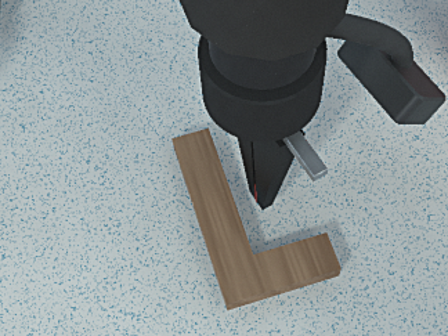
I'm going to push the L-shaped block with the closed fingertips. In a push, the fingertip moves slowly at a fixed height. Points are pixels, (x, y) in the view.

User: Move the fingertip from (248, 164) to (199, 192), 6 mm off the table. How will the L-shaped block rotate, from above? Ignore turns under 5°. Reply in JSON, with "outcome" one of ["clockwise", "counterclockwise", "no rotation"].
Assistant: {"outcome": "counterclockwise"}
